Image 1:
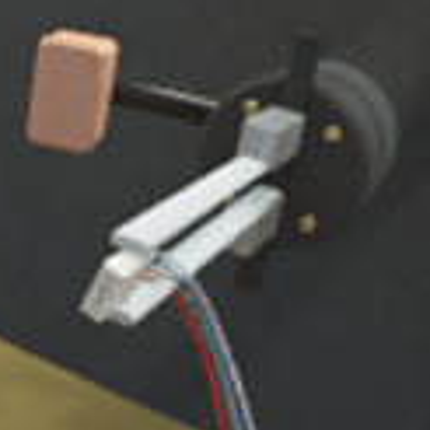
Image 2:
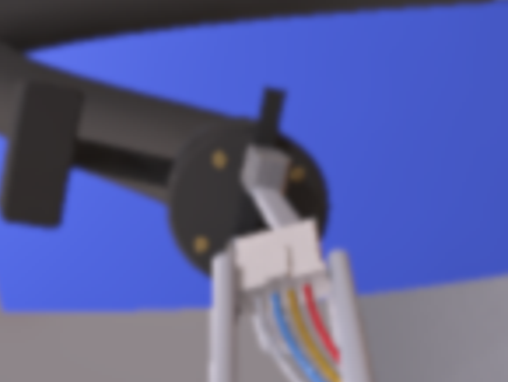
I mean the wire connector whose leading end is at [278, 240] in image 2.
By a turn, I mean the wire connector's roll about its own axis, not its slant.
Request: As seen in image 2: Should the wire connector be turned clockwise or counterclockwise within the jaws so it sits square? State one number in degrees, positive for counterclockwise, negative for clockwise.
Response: -17
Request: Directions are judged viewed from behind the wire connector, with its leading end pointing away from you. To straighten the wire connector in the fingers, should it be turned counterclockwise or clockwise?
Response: clockwise
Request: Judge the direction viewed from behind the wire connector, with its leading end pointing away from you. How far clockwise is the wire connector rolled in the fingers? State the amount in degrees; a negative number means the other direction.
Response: -17
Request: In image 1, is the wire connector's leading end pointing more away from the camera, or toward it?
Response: toward
